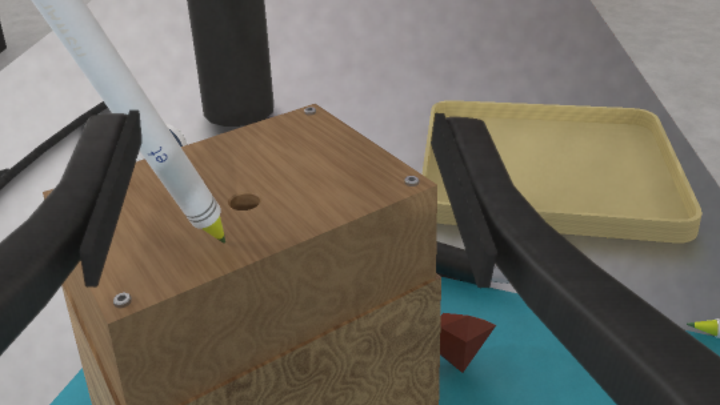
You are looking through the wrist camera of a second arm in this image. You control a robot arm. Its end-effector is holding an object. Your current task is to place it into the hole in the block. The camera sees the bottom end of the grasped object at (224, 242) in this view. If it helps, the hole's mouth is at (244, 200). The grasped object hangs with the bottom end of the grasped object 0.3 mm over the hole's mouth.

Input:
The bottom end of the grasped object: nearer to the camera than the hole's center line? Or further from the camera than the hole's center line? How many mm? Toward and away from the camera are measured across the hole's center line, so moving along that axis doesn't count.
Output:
19 mm nearer
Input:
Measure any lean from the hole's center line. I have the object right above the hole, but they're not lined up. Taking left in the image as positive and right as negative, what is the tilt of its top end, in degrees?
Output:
18°
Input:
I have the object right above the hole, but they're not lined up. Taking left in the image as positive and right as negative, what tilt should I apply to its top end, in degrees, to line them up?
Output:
-18°
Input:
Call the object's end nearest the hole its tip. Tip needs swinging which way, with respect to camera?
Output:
Toward the camera.
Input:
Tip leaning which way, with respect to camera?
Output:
Away from the camera.
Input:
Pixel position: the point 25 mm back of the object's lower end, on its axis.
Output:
(185, 184)
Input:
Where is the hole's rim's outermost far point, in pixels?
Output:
(243, 192)
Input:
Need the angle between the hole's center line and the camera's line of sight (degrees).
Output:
57
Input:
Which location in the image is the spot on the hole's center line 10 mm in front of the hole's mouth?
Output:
(241, 172)
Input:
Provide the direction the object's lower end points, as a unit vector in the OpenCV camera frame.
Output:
[0.34, 0.72, 0.60]
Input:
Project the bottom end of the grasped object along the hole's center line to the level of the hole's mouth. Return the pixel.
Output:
(224, 242)
